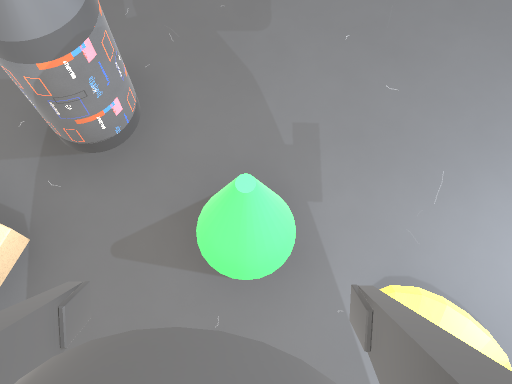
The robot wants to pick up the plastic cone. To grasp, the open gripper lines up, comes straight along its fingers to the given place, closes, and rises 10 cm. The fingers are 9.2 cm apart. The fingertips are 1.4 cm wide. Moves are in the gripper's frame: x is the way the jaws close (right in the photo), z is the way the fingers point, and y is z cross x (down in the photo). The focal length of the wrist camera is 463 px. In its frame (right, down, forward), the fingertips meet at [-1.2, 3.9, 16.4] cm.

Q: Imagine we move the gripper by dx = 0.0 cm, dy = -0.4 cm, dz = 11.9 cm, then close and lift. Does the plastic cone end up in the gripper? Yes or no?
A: Yes

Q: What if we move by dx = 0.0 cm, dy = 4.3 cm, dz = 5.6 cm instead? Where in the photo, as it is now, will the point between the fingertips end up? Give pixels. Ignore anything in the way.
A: [228, 339]

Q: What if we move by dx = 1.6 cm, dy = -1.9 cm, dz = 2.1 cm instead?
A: [264, 234]

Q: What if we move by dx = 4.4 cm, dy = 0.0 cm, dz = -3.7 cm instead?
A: [370, 353]

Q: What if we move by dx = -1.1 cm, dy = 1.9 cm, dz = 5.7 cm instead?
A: [206, 292]

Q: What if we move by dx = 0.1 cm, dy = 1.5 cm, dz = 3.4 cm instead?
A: [227, 303]

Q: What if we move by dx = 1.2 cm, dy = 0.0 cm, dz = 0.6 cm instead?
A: [254, 294]

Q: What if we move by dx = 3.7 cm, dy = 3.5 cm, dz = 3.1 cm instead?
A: [310, 351]
